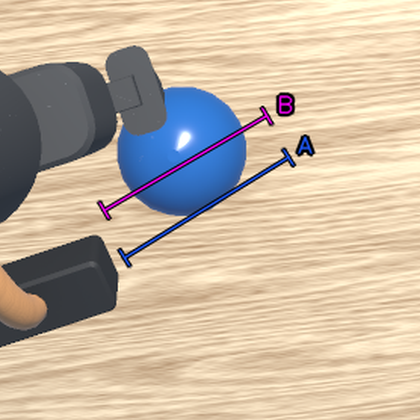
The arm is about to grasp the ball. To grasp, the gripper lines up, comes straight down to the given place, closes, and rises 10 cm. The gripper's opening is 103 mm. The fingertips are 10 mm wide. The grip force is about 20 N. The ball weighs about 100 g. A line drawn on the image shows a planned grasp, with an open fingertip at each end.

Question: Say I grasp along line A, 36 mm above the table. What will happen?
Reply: A finger catches its edge, and pushes it aside.
